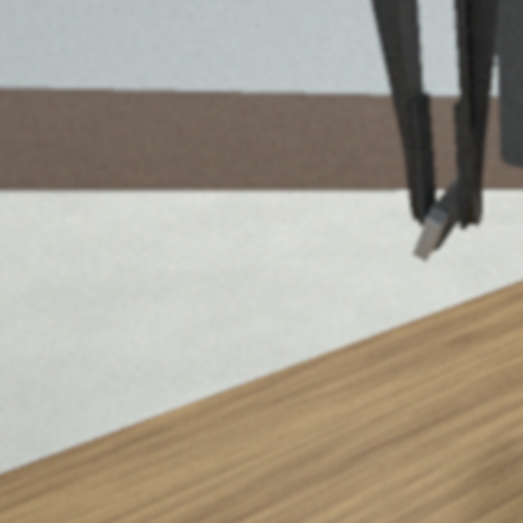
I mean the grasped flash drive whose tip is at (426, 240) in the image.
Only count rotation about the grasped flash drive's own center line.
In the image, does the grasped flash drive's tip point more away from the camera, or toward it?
Toward
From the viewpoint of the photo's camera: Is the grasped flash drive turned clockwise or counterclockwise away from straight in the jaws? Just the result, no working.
Clockwise
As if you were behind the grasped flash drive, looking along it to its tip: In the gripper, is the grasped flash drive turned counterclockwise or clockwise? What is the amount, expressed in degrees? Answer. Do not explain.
Counterclockwise, 26 deg
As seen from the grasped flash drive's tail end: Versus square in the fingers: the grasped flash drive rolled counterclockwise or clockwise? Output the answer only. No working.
Counterclockwise
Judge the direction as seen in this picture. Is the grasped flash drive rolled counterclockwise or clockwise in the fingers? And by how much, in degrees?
Clockwise, 26 deg
